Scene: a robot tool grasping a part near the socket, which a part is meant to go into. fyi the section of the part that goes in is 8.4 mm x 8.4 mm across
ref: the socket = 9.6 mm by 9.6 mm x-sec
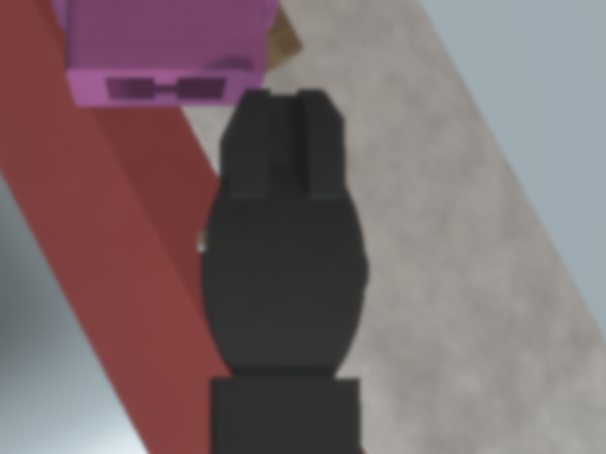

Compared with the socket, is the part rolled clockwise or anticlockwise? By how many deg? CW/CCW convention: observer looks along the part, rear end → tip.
clockwise, 3.5°
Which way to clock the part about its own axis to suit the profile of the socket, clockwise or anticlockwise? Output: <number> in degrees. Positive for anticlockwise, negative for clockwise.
3.5
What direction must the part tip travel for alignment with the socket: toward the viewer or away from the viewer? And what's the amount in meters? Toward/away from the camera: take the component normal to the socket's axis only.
away, 0.0073 m
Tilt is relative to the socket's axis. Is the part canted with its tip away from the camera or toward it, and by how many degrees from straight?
Tip away from the camera, 2.2°
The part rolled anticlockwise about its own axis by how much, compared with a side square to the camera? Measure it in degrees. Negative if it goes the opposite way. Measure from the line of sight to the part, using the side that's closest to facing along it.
-8.1
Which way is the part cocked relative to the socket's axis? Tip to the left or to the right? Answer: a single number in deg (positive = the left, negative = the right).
0.0
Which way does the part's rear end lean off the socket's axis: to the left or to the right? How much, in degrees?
0.0°
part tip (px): [279, 97]
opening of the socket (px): [165, 89]
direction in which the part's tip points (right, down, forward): [0.00, -0.98, 0.19]
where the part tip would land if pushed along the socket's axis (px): [279, 69]
